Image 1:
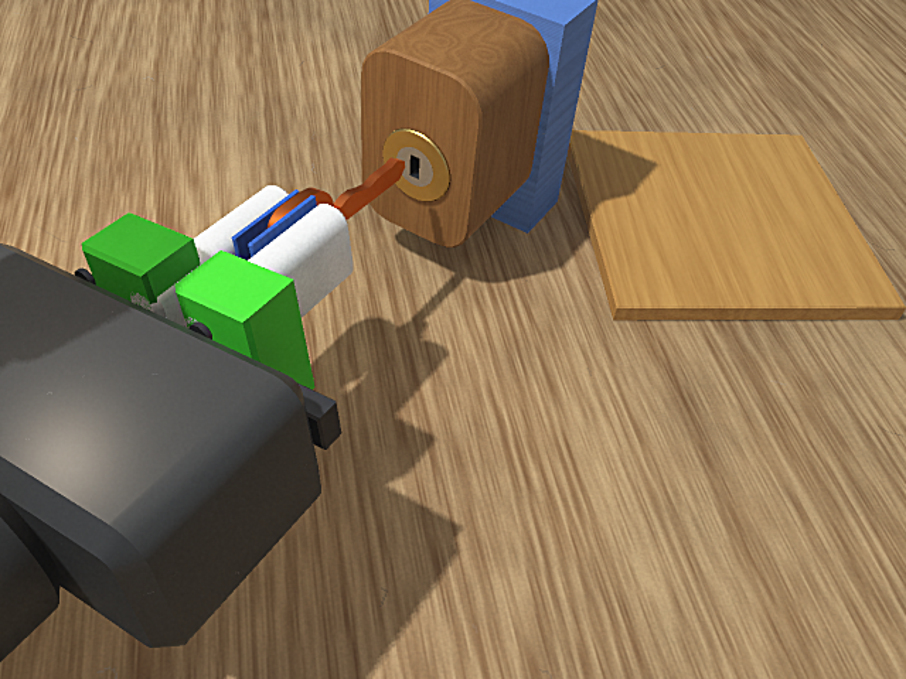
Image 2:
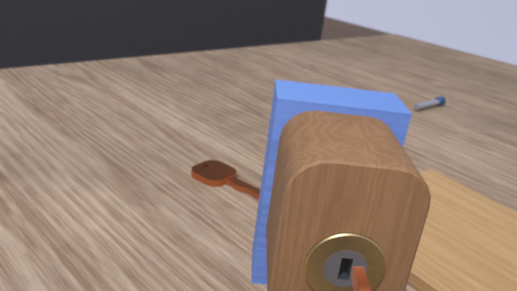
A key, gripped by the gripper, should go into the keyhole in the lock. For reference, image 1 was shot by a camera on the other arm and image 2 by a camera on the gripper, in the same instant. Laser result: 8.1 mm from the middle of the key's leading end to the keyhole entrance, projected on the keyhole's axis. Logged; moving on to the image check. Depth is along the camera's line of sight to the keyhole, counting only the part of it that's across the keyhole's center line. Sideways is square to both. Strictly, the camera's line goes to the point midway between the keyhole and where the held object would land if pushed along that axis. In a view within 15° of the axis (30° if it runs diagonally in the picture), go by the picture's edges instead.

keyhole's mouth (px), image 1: (414, 166)
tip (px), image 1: (401, 163)
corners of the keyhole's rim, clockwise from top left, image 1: (410, 154), (420, 158), (418, 179), (409, 175)
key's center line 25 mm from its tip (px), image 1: (346, 204)
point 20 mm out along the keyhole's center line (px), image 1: (374, 200)
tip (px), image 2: (356, 269)
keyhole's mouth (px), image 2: (345, 268)
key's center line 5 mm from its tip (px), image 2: (360, 281)
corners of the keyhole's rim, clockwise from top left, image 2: (341, 257), (353, 258), (348, 279), (337, 278)
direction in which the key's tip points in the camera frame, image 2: [0.01, -0.37, 0.93]
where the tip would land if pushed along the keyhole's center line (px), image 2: (351, 251)
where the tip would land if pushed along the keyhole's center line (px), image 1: (417, 149)
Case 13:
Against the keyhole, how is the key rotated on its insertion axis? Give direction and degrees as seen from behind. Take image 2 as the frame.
Anticlockwise 7°
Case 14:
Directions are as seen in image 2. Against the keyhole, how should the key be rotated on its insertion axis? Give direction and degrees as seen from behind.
Clockwise 7°
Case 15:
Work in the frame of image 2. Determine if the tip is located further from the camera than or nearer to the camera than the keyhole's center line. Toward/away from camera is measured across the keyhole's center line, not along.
nearer
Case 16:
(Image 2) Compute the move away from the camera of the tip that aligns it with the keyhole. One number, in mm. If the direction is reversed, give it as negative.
5.5
